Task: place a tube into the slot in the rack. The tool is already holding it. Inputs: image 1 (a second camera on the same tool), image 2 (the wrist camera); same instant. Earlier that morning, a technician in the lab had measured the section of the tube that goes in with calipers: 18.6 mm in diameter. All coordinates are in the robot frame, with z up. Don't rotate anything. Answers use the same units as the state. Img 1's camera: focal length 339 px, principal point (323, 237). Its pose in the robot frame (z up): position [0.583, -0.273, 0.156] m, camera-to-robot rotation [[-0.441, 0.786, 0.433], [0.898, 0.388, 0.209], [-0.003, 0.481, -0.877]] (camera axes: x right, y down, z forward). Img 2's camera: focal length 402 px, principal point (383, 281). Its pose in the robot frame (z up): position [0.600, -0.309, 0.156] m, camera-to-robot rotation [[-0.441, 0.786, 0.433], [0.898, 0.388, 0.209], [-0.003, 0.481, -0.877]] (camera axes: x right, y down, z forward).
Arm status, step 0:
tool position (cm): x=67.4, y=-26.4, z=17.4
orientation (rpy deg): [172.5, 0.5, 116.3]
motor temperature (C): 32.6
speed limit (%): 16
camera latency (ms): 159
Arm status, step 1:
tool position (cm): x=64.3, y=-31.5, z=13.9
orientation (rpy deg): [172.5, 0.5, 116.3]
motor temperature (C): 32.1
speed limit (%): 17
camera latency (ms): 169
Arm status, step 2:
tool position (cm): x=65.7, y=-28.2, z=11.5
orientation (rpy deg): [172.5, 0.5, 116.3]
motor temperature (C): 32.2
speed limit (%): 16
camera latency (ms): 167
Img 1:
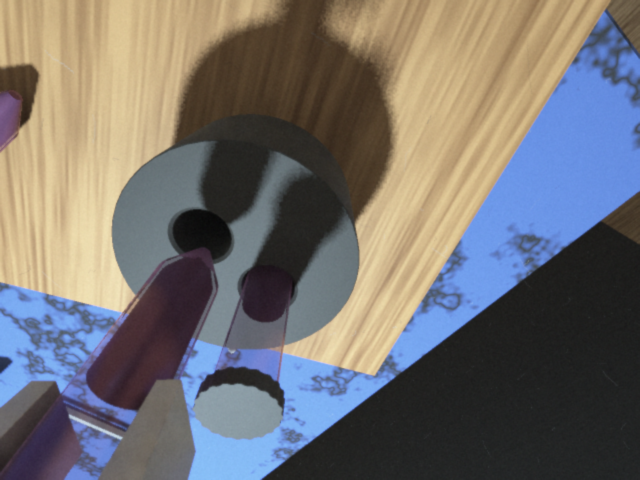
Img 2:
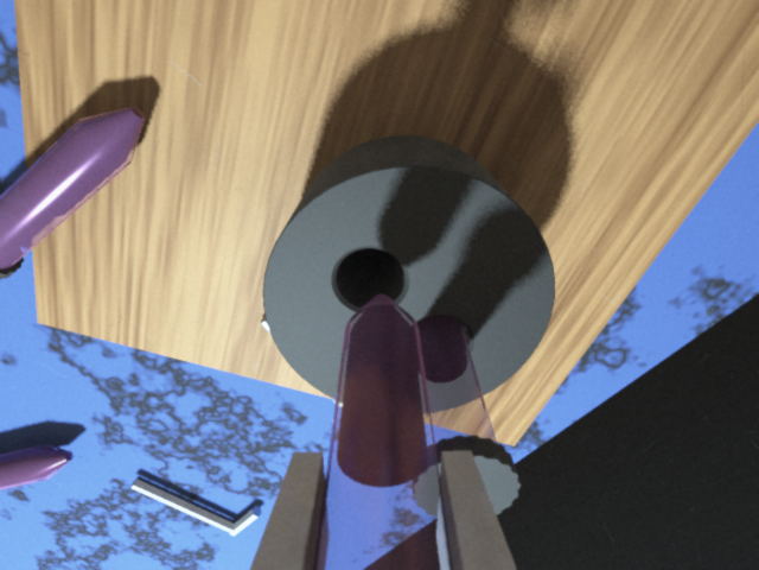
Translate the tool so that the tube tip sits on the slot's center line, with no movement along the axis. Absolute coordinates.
x=65.7, y=-28.6, z=11.5
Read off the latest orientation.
[172.5, 0.5, 116.3]
